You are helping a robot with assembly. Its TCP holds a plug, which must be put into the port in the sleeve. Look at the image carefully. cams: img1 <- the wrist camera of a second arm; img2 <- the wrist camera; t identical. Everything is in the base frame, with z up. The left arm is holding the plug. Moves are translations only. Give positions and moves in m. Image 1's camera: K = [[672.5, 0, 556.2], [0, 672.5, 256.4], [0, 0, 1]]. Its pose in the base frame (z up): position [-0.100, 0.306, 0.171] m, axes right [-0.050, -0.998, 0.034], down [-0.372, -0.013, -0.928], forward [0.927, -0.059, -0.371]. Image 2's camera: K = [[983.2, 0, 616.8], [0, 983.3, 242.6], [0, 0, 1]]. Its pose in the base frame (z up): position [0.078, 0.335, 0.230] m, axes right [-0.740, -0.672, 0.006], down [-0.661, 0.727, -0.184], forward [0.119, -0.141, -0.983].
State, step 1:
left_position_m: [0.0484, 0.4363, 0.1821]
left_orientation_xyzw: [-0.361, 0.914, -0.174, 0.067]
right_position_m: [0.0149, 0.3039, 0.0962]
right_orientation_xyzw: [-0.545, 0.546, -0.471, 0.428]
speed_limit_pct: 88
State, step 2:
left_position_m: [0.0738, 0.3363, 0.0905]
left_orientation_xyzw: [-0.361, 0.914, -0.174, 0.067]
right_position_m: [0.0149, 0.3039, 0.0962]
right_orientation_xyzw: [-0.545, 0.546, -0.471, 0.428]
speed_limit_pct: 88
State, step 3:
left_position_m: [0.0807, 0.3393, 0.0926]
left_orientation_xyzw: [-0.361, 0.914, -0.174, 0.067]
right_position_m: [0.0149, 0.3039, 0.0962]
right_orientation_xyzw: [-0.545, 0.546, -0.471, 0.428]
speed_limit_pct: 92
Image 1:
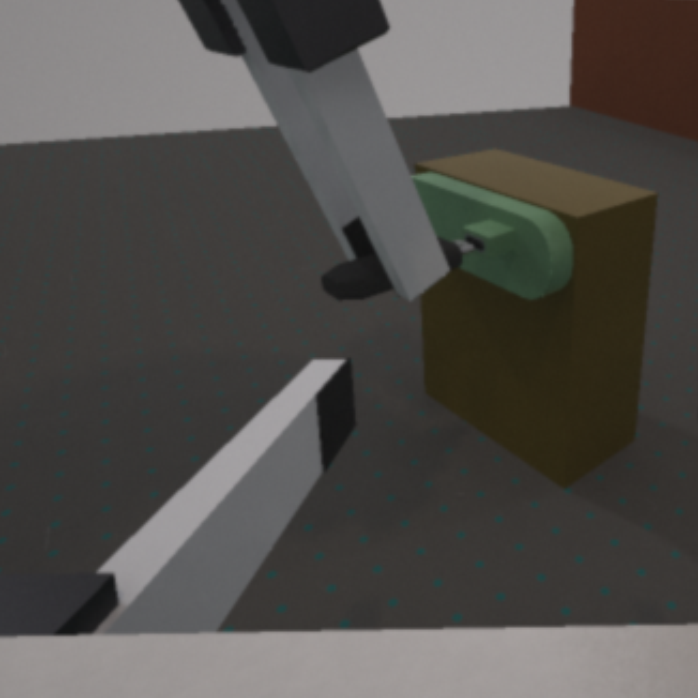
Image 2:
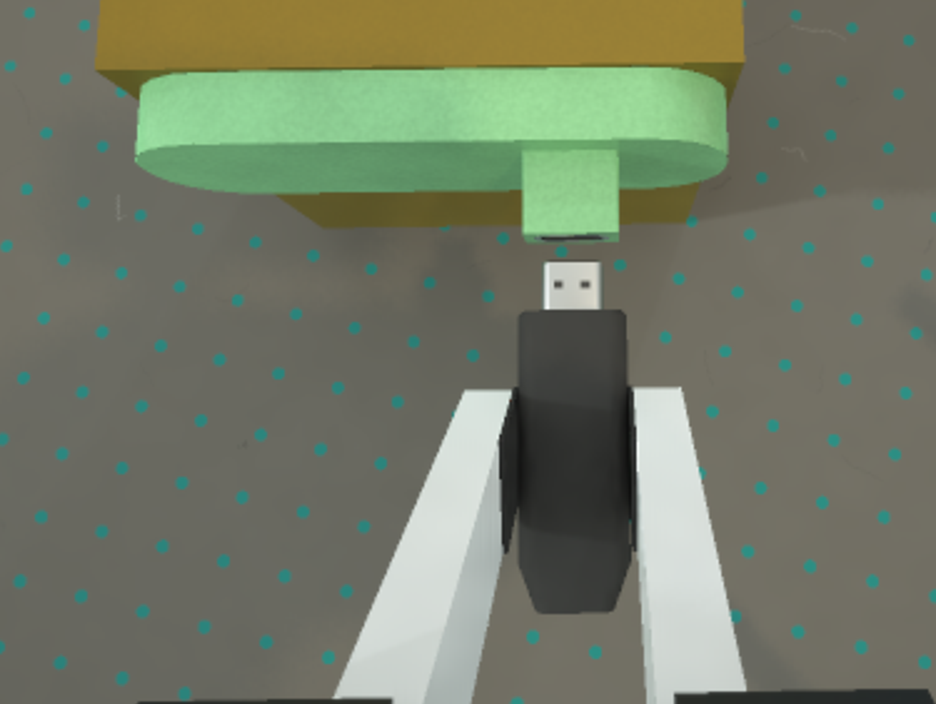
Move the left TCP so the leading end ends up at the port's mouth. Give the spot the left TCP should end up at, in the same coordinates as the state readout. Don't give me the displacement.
[0.0830, 0.3369, 0.0926]

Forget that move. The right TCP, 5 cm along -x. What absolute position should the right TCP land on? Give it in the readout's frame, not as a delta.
[-0.0351, 0.3039, 0.0962]

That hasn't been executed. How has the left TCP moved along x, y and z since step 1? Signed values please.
[0.0323, -0.0970, -0.0895]
